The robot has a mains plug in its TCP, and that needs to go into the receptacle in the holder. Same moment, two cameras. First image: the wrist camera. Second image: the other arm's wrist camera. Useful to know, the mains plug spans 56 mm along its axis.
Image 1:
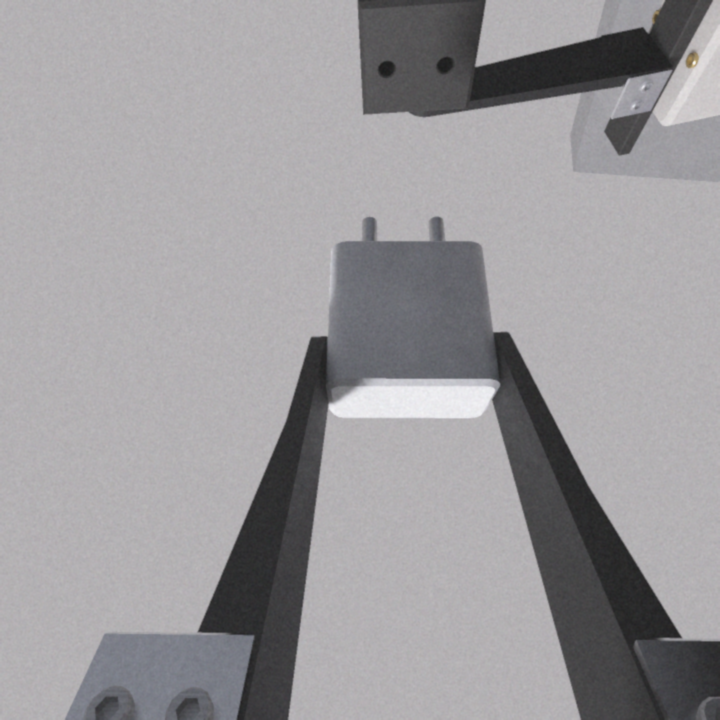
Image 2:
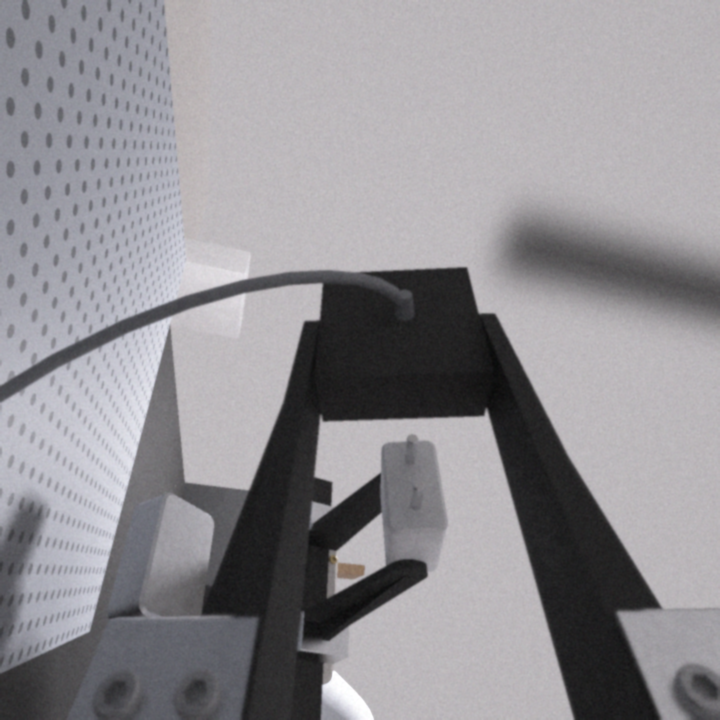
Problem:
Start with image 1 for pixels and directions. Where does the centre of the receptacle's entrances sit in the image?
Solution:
(416, 67)
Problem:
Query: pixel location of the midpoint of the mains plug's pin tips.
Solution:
(402, 220)
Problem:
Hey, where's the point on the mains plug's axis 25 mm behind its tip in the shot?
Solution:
(405, 293)
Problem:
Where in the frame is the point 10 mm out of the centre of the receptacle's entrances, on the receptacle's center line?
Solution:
(418, 88)
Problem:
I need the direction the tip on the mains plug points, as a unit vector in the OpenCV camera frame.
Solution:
[0.01, -0.89, 0.45]
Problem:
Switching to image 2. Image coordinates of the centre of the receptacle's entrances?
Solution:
(404, 363)
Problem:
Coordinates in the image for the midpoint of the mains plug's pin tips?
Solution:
(415, 460)
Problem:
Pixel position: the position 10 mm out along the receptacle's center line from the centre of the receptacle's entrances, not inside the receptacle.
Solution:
(403, 388)
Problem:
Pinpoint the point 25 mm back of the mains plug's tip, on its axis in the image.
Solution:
(411, 494)
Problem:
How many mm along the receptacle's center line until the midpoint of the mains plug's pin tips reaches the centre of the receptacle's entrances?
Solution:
58.3 mm
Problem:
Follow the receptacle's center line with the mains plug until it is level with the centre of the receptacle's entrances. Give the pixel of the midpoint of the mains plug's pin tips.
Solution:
(420, 342)
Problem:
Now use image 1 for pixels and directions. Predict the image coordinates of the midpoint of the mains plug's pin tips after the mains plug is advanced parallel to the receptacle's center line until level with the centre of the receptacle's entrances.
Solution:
(392, 83)
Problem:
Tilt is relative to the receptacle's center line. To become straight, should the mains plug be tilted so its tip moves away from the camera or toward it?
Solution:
It should be tilted so its tip moves toward the camera.
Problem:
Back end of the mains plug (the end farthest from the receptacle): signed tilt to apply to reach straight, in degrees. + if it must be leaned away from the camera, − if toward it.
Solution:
2°
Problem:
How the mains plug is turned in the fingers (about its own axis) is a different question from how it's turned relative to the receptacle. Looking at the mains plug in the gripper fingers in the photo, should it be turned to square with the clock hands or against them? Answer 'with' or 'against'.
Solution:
against
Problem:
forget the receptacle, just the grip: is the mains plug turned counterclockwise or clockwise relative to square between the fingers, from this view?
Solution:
clockwise
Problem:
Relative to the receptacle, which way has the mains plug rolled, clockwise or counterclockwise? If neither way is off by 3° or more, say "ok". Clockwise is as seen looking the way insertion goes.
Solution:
ok
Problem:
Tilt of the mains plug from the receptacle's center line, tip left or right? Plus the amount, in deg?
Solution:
1° right
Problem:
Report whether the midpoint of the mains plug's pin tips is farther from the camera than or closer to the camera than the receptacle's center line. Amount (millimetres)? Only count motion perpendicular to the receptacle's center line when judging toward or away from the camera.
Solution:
4.1 mm farther
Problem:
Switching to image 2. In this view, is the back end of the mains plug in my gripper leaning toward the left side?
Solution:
Yes
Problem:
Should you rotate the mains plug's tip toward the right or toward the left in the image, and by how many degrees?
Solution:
Toward the left, 2°
